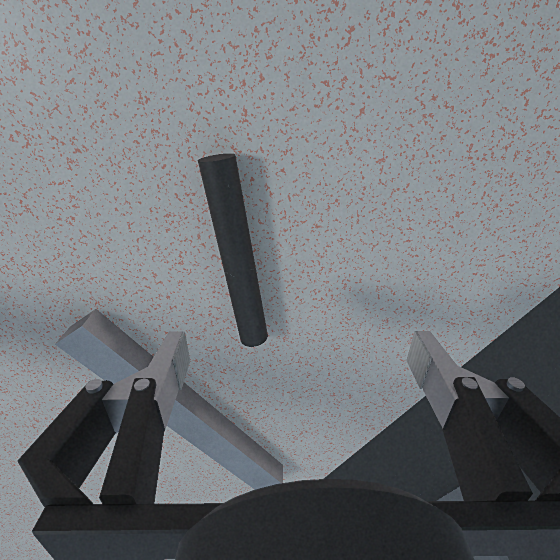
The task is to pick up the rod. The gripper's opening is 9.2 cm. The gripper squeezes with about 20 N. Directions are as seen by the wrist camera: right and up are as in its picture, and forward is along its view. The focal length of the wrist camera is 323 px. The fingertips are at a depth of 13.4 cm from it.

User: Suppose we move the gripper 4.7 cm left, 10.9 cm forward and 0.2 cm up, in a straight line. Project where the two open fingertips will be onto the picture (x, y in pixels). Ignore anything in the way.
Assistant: (166, 314) and (288, 314)

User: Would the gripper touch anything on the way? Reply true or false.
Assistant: true

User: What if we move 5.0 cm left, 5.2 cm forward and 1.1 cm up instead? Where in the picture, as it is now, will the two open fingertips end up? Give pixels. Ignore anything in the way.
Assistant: (126, 308) and (287, 308)

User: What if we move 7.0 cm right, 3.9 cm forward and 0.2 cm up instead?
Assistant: (339, 326) and (510, 326)

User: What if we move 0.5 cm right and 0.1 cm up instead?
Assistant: (199, 343) and (421, 343)

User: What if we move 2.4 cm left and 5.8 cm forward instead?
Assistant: (175, 326) and (331, 326)
